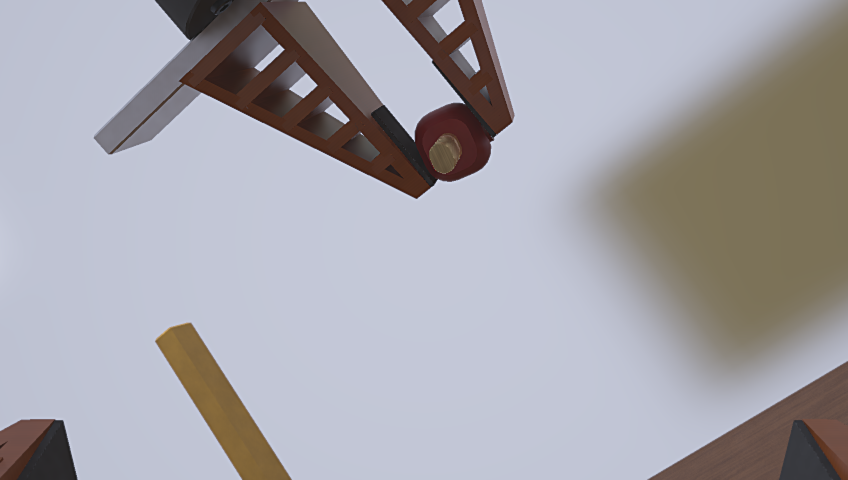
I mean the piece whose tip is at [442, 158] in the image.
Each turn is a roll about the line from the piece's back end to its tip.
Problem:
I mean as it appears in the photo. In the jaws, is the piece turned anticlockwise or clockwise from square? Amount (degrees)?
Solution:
15.0° clockwise

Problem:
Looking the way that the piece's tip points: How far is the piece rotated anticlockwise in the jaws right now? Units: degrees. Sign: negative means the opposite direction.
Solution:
15.0

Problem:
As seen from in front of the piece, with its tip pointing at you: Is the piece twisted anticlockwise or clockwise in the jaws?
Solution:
Clockwise

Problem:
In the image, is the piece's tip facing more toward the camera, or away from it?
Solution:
Toward
